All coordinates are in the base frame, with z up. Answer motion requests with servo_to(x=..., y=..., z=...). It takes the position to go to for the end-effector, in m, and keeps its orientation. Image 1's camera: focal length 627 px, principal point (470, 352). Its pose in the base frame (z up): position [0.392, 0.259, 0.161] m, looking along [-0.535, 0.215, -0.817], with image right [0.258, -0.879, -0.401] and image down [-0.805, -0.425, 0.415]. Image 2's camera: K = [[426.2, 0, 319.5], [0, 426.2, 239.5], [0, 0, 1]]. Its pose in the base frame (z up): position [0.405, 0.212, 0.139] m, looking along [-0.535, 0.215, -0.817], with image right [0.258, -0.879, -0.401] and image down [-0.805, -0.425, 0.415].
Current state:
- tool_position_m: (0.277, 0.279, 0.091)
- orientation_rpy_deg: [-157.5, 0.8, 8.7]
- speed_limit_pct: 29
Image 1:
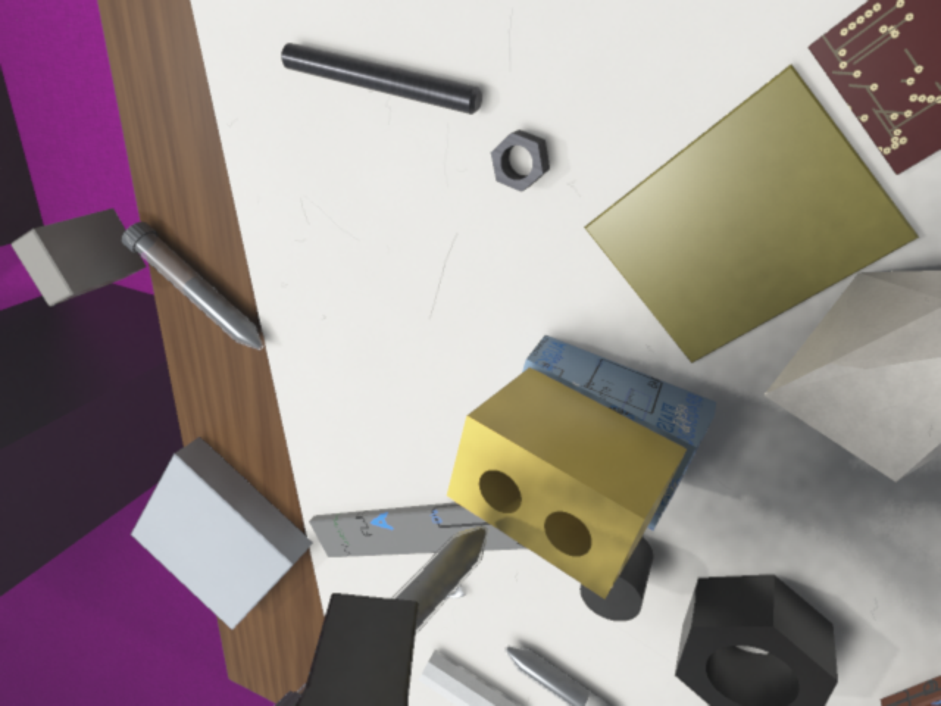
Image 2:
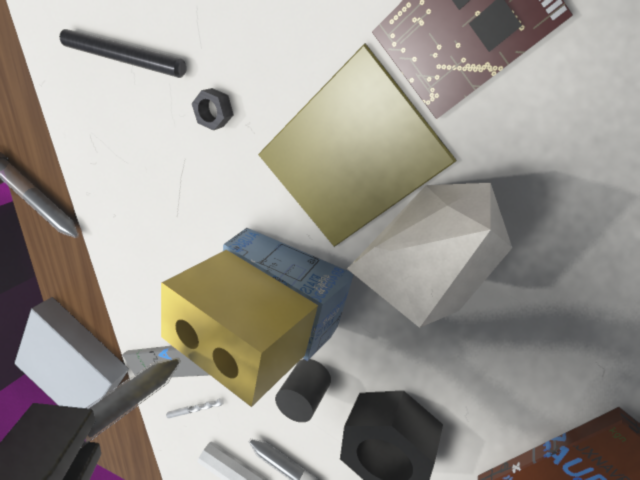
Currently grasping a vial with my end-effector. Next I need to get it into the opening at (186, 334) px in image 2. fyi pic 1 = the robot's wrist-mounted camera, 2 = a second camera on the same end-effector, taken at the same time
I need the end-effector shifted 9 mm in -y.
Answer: servo_to(x=0.277, y=0.270, z=0.091)
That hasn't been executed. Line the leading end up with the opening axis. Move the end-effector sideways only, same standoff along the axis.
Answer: servo_to(x=0.287, y=0.280, z=0.091)
